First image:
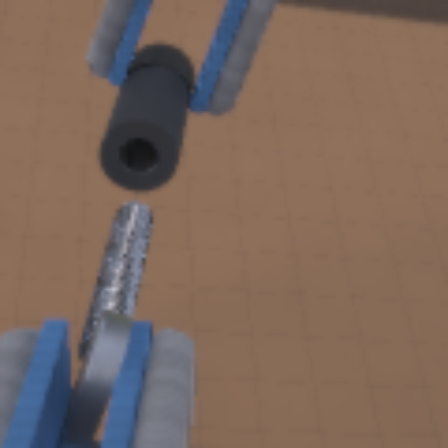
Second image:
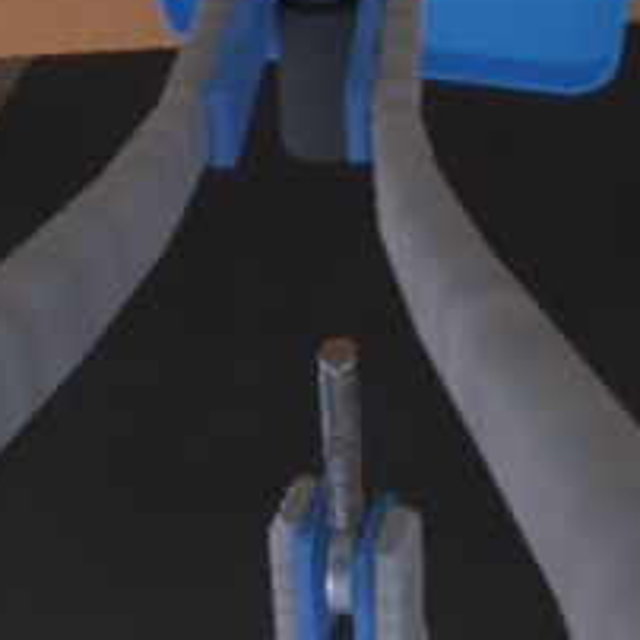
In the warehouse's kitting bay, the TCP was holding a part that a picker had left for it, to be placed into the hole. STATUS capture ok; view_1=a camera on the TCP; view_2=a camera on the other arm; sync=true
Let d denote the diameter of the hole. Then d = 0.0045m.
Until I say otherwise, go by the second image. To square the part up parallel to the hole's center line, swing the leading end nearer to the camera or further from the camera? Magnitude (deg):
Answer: 0°

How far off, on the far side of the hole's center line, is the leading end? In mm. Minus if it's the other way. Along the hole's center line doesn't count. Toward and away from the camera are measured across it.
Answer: -6

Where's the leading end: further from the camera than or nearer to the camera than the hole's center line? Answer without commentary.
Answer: nearer
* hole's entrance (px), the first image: x=139, y=156
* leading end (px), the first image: x=134, y=217
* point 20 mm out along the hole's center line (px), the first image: x=115, y=244
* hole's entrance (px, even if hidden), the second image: x=329, y=128
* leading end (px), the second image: x=337, y=352
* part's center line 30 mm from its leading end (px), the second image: x=347, y=563
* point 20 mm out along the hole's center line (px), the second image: x=337, y=284
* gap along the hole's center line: 23 mm
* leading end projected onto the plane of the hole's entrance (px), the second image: x=329, y=167
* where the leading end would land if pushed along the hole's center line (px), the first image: x=158, y=119

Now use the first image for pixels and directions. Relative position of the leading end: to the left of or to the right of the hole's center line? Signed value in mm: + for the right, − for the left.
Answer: 1

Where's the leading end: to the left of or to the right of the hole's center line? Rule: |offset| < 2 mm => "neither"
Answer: neither
